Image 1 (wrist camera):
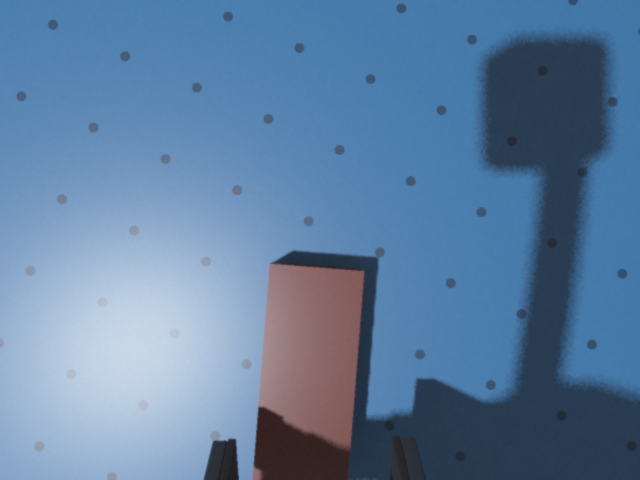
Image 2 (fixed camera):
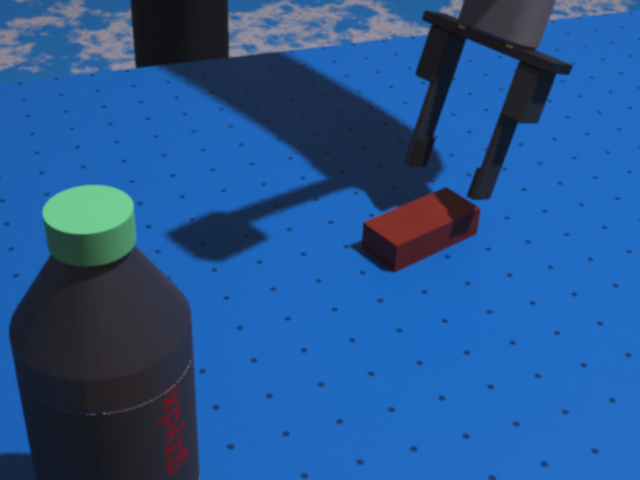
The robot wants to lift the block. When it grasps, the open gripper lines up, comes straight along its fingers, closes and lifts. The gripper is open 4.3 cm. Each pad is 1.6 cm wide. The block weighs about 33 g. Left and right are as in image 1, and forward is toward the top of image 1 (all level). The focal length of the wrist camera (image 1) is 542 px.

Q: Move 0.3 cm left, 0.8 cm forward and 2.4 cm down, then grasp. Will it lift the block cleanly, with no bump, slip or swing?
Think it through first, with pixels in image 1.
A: Open fingertips: (238, 407) and (369, 405)
Their height above the table: 1.0 cm
Way in: clear.
The fingers overlap it by 1.3 cm from their tips.
Width at the pads: 3.0 cm
Once gripped, the pads press on it about 5° from head-on.
Weight: about 33 g
Center of mass: (308, 368)
The pads can hold that.
Answer: Yes.
